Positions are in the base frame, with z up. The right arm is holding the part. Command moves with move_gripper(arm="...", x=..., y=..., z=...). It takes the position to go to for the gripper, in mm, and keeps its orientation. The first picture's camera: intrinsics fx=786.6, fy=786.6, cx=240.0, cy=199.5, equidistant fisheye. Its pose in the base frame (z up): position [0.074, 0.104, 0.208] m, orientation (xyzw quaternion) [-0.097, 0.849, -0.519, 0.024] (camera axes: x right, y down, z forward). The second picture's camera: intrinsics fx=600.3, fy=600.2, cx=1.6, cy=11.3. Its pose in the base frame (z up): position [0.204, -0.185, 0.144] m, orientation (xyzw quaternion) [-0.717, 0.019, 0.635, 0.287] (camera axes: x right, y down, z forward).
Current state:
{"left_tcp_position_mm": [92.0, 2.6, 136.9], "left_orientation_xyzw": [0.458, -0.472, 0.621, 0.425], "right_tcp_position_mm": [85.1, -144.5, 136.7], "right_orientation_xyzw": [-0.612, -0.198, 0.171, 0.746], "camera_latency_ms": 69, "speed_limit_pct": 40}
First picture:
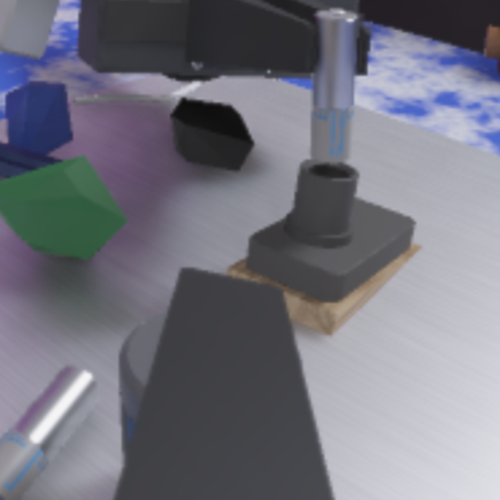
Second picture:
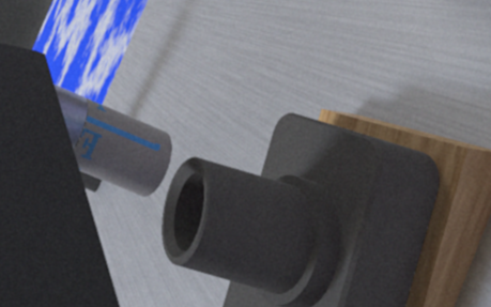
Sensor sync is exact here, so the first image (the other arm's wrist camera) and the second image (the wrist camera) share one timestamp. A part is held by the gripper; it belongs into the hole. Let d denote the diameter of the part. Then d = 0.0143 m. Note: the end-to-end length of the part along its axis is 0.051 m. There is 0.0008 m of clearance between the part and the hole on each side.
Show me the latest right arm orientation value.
[-0.612, -0.198, 0.171, 0.746]
